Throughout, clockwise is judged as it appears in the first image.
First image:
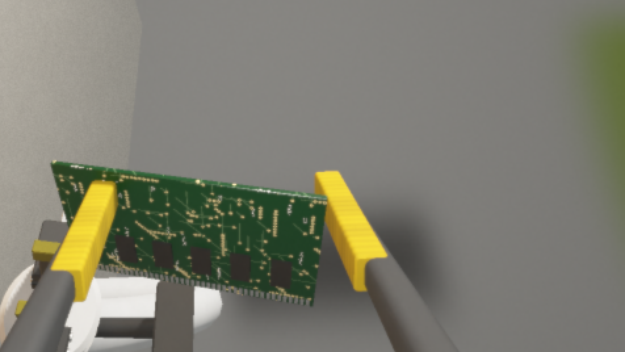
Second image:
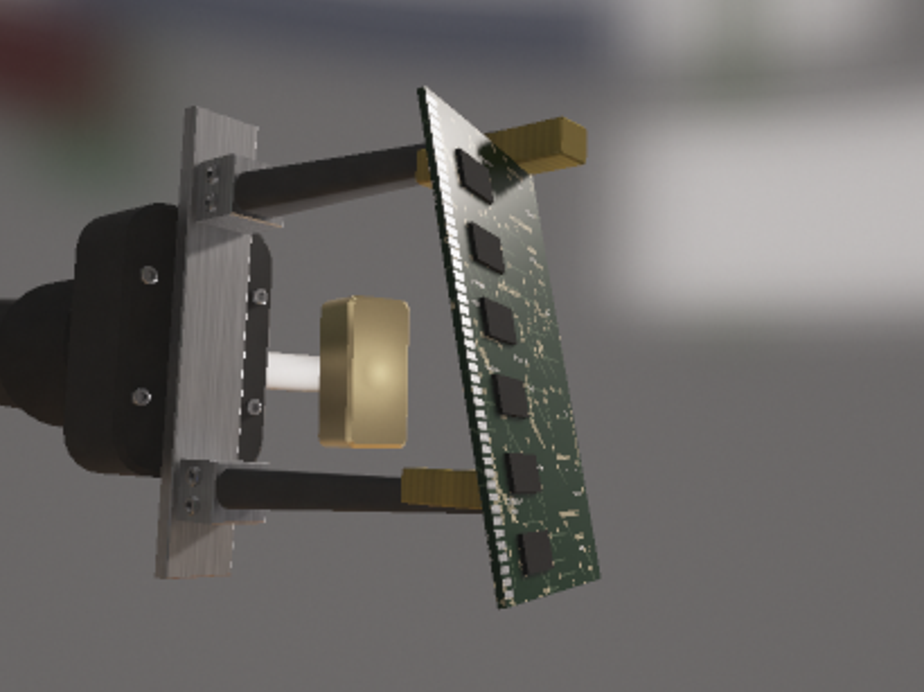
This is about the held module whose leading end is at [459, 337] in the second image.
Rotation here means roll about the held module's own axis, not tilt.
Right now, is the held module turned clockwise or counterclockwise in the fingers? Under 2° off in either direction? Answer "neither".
clockwise
